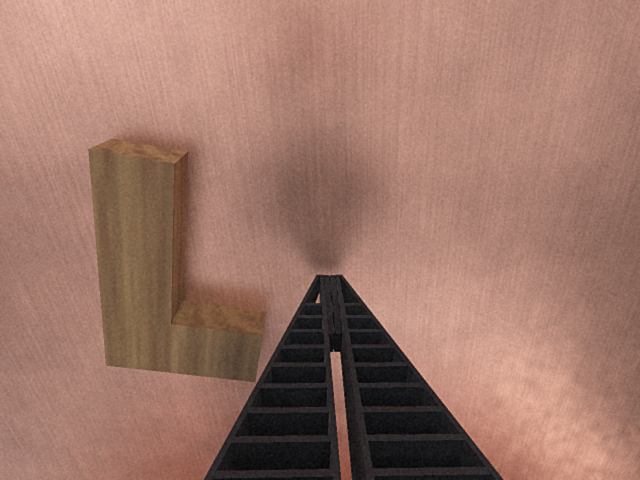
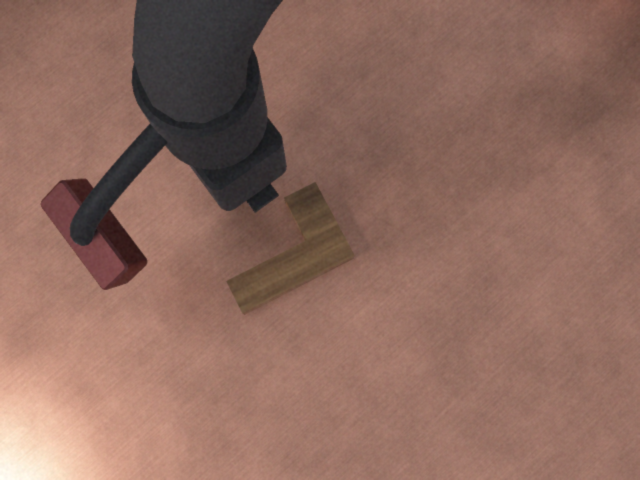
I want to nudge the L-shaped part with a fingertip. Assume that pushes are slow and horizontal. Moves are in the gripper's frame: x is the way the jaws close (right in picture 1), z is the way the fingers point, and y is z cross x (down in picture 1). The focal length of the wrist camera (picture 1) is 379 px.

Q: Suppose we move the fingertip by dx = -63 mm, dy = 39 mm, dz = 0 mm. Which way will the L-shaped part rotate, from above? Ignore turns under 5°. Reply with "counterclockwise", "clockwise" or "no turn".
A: clockwise

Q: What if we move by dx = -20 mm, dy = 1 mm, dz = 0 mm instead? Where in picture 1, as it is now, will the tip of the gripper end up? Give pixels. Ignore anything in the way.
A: (282, 285)

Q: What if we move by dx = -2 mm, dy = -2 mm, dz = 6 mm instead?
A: (324, 271)

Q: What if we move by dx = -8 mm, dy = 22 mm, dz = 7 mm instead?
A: (309, 314)
